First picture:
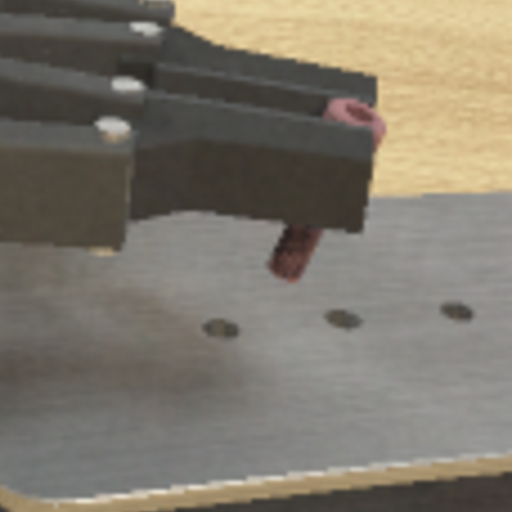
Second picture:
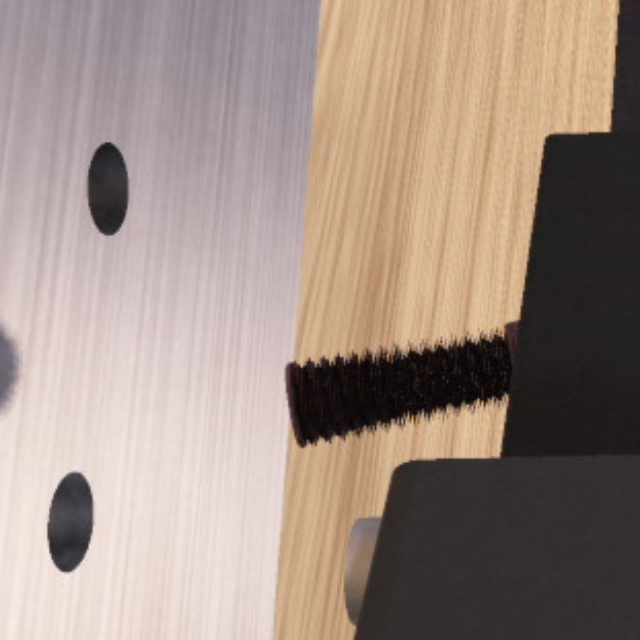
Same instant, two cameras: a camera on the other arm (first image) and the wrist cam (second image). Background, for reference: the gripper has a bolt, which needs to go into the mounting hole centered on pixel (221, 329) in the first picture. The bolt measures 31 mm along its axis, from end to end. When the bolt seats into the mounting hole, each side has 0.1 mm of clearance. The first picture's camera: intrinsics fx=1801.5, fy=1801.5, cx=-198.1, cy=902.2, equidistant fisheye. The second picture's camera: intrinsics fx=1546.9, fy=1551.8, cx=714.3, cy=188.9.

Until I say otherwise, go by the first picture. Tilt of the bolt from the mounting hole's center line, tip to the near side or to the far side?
far side

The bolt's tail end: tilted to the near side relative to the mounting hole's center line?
yes

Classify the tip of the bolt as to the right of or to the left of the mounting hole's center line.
right

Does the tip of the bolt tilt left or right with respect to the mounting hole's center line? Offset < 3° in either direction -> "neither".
left

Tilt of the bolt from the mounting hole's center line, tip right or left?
left

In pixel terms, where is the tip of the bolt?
[283, 271]

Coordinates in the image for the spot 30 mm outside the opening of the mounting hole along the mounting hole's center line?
[240, 164]

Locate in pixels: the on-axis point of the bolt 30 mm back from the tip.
[357, 120]

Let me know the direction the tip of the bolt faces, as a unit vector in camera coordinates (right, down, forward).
[-0.20, 0.53, 0.82]

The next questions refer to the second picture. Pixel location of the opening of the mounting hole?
[71, 521]

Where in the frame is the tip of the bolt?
[293, 405]

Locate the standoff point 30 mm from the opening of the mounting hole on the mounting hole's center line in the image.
[541, 520]

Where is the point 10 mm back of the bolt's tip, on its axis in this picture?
[443, 377]

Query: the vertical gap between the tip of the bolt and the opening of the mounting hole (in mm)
12.5 mm

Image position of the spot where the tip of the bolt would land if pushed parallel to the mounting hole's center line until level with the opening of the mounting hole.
[110, 406]

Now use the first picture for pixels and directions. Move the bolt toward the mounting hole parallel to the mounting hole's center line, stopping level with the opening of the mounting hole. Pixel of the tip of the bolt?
[274, 337]

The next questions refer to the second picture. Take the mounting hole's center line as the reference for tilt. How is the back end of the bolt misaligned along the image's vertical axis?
Tilted up

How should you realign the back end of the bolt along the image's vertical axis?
Tilt it down
